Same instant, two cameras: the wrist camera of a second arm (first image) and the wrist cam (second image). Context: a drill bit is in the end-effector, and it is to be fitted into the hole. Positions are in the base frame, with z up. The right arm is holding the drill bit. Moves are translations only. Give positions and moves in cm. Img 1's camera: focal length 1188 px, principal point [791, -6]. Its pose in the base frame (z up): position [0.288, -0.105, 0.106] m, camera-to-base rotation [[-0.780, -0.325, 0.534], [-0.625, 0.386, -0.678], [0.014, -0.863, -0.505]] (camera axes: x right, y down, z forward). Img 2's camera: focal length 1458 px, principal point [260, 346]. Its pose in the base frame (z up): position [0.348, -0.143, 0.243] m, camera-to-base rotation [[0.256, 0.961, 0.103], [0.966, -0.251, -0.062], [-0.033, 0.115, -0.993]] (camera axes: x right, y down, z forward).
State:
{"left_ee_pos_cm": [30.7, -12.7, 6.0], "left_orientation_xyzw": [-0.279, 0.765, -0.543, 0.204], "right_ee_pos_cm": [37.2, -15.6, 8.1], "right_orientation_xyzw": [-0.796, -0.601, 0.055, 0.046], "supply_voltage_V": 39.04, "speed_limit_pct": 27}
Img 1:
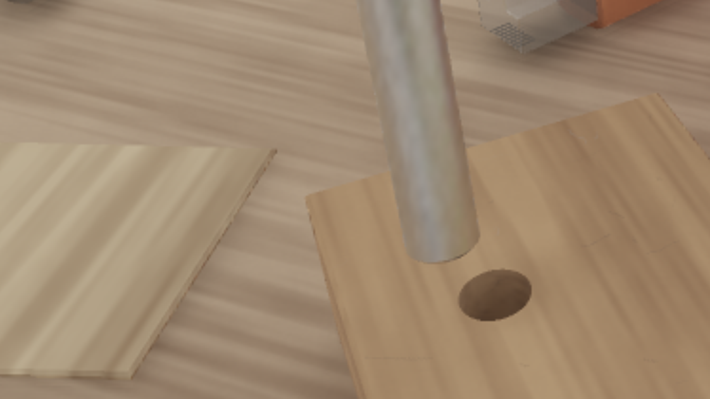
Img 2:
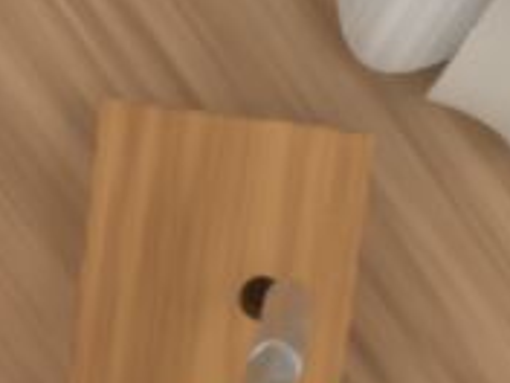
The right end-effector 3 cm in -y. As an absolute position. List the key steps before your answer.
Now at [37.2, -15.6, 8.1]
Move by [0.0, -3.0, 0.0]
x: 37.2 + 0.0 = 37.2
y: -15.6 - 3.0 = -18.6
z: 8.1 + 0.0 = 8.1
Answer: [37.2, -18.6, 8.1]
